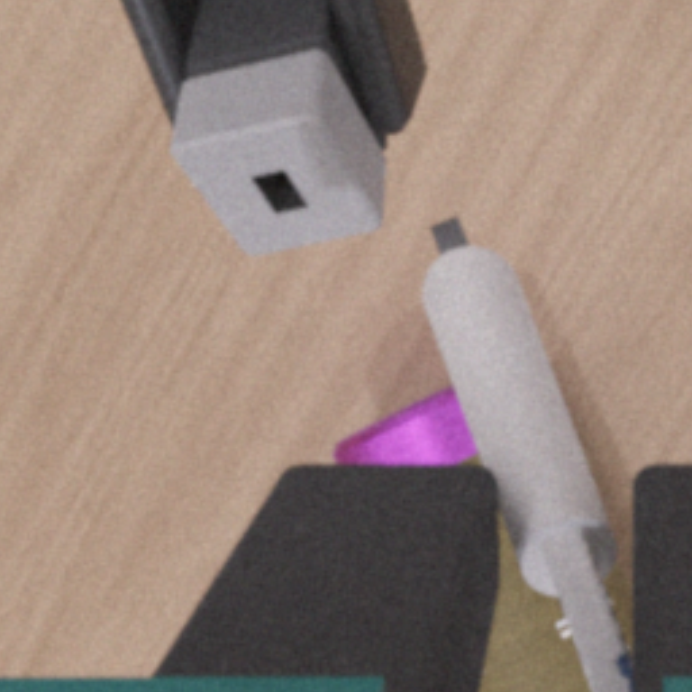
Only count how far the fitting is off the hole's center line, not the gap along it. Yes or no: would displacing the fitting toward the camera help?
No
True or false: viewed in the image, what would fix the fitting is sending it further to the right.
False
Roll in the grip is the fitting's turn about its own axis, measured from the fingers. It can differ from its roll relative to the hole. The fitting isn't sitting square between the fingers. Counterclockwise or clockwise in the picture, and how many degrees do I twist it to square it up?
Clockwise, 11.3°
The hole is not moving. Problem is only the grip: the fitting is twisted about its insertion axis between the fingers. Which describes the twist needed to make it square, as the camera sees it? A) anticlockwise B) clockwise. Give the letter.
B
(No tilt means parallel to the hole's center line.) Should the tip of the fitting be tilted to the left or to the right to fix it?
The tip should be tilted to the right.
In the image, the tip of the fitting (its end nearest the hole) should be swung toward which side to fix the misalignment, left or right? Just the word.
right
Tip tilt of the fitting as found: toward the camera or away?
As found, the tip is tilted 7.5° away from the camera.
